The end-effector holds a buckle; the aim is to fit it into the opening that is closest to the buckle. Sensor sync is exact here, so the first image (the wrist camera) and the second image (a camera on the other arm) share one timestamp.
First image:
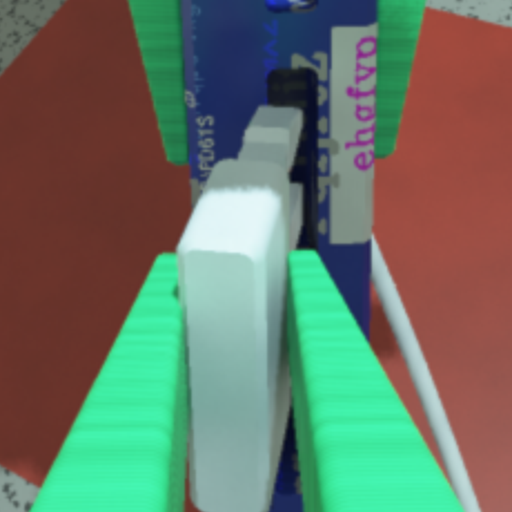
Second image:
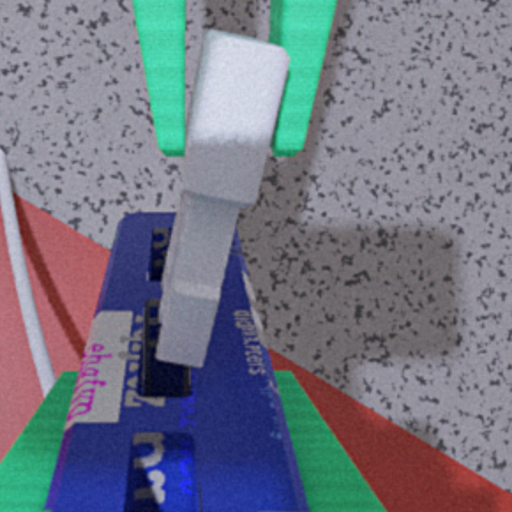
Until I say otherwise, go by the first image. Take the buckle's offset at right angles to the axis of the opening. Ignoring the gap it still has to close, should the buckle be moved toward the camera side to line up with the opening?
Yes

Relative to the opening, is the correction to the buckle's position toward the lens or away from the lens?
Toward the lens

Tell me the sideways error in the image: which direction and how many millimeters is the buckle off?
Left, 2.3 mm

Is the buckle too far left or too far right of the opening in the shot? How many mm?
Left, 2.3 mm

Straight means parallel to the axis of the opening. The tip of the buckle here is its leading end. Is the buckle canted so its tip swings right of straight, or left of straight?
Right
